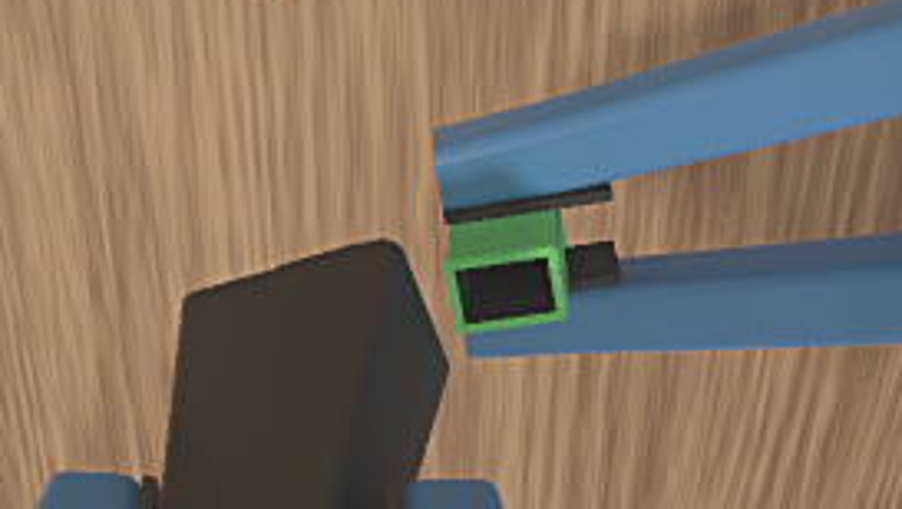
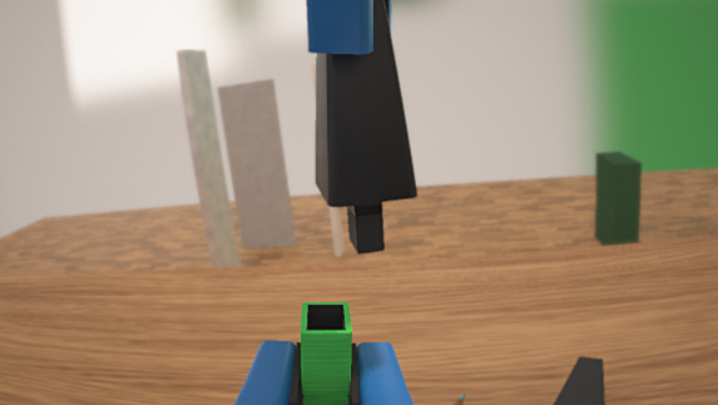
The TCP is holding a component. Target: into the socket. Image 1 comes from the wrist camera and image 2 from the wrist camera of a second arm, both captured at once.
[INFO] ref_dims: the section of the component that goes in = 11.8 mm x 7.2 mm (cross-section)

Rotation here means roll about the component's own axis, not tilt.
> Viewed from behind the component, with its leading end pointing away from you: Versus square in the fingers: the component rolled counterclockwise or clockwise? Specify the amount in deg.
counterclockwise, 23°

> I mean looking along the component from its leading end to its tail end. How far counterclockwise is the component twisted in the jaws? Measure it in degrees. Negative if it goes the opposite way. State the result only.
-23
